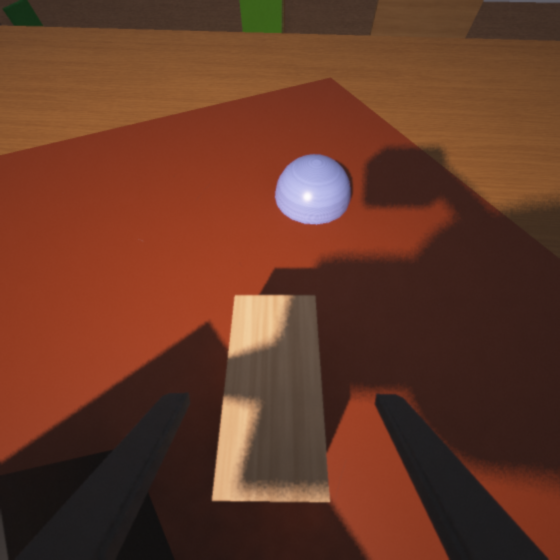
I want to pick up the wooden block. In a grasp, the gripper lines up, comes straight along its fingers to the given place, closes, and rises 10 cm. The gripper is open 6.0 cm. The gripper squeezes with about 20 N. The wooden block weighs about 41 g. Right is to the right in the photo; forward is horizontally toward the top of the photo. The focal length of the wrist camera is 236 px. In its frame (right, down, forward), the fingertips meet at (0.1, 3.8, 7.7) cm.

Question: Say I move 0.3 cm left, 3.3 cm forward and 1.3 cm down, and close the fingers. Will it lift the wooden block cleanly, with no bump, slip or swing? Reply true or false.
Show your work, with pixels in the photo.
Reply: Open fingertips: (206, 314) and (342, 315)
Their height above the table: 2.3 cm
Way in: clear.
The fingers overlap it by 1.2 cm from their tips.
Width at the pads: 3.3 cm
Once gripped, the pads press on it head-on.
Weight: about 41 g
Center of mass: (274, 383)
The pads can hold that.
Answer: true

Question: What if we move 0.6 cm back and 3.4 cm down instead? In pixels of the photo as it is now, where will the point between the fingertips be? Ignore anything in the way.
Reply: (282, 417)
